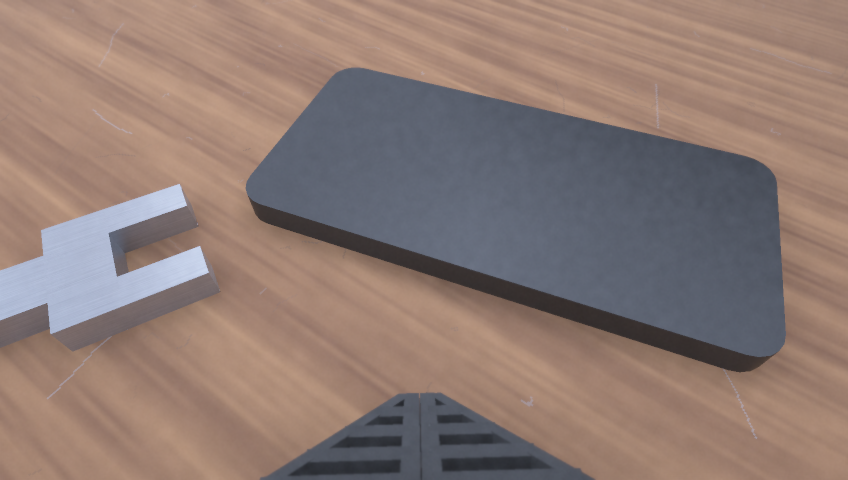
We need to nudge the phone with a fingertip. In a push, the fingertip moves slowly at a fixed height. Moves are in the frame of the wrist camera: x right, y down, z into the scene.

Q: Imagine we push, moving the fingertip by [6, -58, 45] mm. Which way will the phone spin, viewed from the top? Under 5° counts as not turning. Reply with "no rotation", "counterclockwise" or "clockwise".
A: clockwise

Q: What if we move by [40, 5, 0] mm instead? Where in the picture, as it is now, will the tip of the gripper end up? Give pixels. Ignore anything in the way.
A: [594, 433]
